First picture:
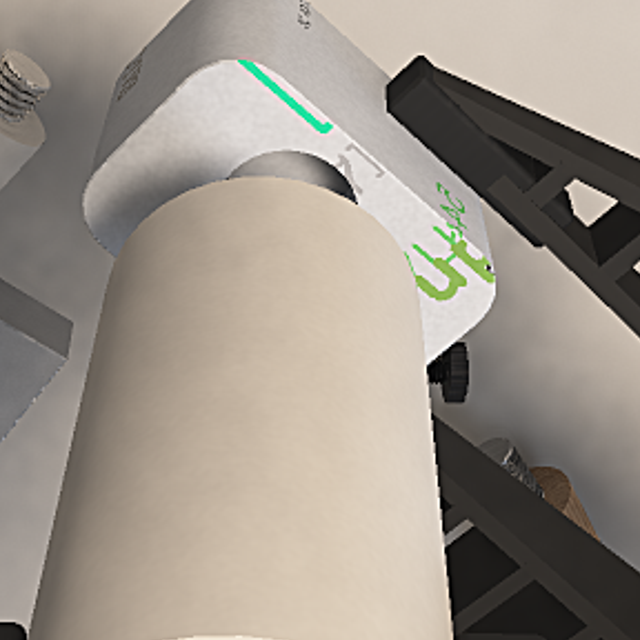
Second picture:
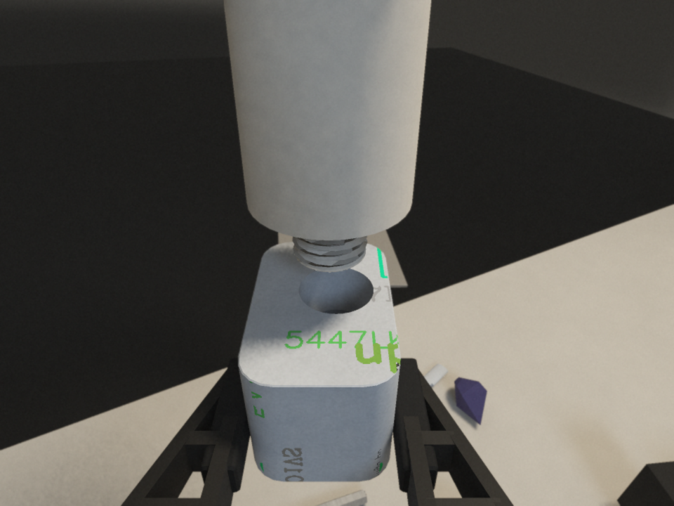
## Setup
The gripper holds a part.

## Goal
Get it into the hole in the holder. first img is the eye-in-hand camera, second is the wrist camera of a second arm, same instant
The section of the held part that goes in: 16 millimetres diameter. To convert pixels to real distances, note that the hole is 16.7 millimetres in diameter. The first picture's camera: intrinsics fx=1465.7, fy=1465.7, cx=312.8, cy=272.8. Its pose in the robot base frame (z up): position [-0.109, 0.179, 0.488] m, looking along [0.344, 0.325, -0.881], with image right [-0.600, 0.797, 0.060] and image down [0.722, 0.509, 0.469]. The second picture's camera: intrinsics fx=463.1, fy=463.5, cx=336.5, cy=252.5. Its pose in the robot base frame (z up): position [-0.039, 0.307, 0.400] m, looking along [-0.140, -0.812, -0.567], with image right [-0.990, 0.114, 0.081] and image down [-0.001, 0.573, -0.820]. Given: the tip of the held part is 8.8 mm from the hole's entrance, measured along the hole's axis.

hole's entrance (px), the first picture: [286, 214]
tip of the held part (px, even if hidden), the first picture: [266, 251]
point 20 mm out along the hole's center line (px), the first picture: [283, 307]
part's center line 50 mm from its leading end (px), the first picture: [247, 558]
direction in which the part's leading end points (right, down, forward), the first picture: [0.00, -0.52, 0.86]
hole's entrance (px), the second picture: [336, 288]
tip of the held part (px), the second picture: [330, 252]
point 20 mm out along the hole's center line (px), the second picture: [336, 209]
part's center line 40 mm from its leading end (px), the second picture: [328, 53]
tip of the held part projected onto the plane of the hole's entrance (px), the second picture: [330, 284]
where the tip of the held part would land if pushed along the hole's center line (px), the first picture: [269, 213]
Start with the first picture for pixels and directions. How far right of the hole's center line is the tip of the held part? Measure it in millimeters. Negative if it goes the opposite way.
-2.1
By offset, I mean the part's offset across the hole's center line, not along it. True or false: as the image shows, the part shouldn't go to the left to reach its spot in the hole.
True
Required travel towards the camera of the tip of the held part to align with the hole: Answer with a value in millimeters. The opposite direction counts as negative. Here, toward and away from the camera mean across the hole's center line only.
-0.1
